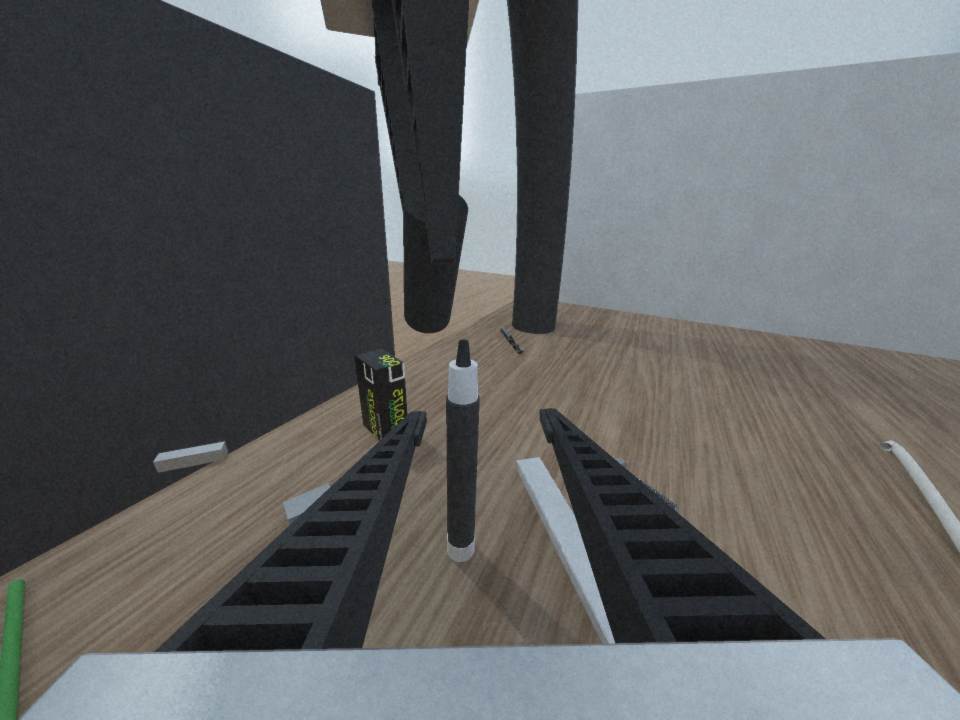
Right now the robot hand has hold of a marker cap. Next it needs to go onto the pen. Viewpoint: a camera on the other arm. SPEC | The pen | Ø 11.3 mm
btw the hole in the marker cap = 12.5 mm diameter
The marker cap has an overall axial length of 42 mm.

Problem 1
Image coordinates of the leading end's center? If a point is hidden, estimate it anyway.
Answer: (427, 315)
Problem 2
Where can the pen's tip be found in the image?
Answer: (463, 341)
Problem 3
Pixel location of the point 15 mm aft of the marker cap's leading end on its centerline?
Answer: (429, 284)
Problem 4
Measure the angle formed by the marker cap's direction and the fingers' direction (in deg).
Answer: 54°
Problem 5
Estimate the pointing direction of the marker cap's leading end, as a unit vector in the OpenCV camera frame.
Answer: [-0.18, 0.53, 0.83]
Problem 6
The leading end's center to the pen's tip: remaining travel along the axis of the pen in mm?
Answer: 7.8 mm
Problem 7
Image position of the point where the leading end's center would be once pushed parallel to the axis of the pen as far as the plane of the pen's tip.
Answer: (428, 336)
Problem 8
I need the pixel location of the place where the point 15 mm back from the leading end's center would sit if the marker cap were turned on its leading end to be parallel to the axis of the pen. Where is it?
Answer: (426, 271)
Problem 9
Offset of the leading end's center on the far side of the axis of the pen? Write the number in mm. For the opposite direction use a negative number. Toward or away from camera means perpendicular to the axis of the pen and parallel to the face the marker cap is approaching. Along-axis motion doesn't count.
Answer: 4.6
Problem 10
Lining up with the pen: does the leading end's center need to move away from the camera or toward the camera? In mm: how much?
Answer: toward, 4.6 mm
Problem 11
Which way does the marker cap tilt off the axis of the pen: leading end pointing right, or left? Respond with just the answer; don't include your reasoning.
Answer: left
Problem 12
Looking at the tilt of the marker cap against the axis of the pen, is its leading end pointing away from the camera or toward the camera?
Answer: away
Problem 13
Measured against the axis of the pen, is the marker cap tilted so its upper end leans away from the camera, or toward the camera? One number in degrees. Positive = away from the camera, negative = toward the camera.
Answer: -33
